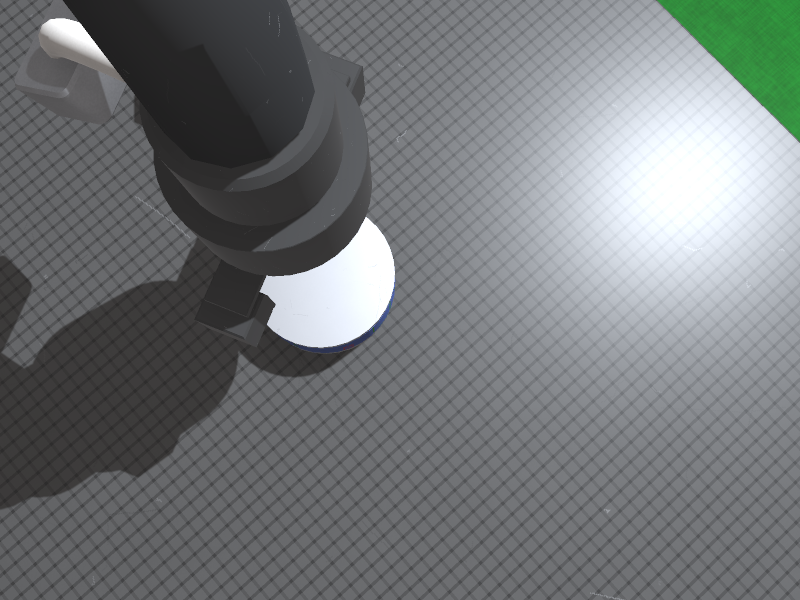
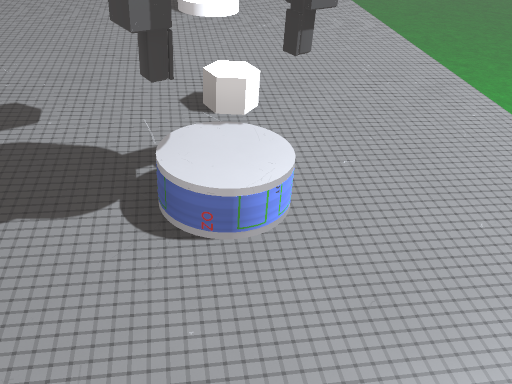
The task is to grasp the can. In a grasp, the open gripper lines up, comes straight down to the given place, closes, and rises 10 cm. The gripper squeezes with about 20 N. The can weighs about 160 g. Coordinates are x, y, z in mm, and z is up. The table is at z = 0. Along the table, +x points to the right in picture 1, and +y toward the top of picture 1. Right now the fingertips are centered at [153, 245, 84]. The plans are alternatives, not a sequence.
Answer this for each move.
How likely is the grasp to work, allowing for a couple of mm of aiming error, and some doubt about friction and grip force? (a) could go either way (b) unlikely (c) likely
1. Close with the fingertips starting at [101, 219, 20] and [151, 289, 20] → b
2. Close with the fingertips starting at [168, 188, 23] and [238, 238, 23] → b
